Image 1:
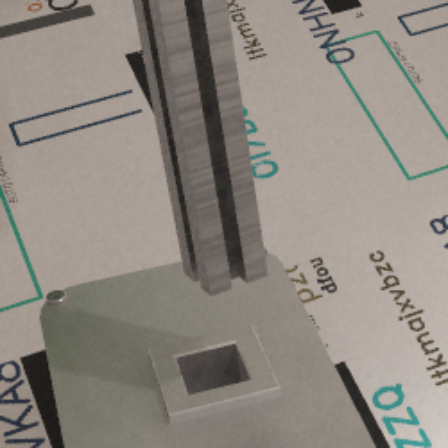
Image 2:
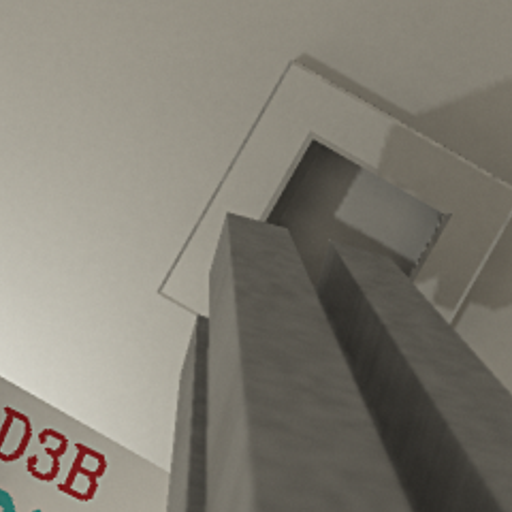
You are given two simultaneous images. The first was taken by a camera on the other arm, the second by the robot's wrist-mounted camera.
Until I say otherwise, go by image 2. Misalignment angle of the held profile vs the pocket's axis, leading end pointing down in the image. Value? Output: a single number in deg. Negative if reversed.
-3

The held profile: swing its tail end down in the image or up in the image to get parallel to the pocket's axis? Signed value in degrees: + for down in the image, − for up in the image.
-3

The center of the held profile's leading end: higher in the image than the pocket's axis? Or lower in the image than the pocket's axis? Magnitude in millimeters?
Lower, 5.6 mm

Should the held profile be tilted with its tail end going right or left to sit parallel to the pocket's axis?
Left

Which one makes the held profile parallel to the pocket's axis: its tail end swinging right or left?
Left

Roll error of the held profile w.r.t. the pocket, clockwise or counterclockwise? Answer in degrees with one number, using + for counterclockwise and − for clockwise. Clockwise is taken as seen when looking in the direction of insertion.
14

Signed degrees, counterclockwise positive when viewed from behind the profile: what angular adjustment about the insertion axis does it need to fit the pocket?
-14

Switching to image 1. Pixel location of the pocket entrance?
[212, 366]

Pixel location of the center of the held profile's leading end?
[225, 274]

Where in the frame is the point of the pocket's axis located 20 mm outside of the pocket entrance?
[202, 303]

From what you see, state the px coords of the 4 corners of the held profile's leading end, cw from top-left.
[184, 273], [239, 254], [268, 275], [211, 296]

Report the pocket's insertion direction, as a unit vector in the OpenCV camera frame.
[0.05, 0.80, 0.60]

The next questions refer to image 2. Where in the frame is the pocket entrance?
[340, 243]

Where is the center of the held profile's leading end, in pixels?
[285, 315]

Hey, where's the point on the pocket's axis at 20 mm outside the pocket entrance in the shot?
[329, 250]

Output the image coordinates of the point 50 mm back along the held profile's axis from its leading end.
[313, 416]

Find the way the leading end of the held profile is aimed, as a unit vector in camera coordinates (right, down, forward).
[-0.13, -0.06, 0.99]

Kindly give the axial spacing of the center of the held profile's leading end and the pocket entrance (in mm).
26.9 mm

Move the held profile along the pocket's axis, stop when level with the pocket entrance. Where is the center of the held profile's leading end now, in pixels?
[306, 297]

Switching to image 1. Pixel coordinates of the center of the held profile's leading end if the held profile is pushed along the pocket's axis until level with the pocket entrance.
[238, 361]

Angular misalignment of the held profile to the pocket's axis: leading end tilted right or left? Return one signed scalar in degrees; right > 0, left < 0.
1
